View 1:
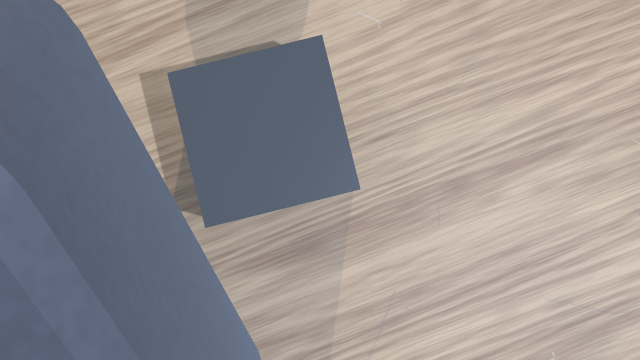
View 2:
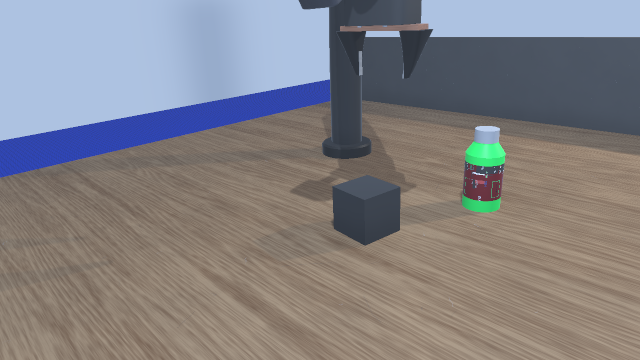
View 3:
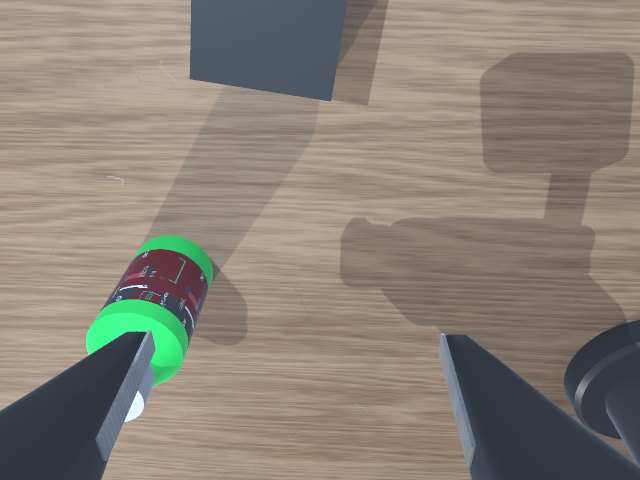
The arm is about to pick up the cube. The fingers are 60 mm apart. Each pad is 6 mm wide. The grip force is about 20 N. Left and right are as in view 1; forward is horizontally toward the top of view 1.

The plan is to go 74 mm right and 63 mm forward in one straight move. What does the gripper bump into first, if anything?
Nothing
